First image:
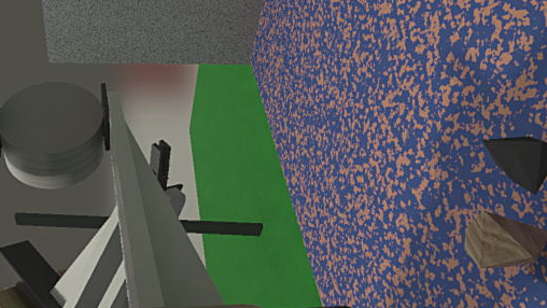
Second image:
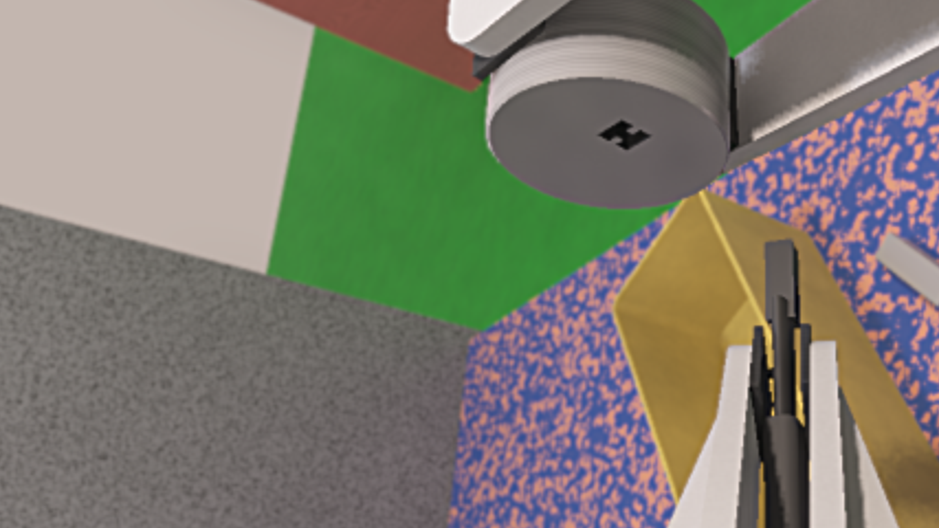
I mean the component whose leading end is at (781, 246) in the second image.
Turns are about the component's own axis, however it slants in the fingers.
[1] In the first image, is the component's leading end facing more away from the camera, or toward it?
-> Toward
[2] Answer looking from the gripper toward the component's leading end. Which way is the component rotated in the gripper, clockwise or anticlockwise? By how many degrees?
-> Anticlockwise, 9°
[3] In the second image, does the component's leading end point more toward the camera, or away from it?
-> Away
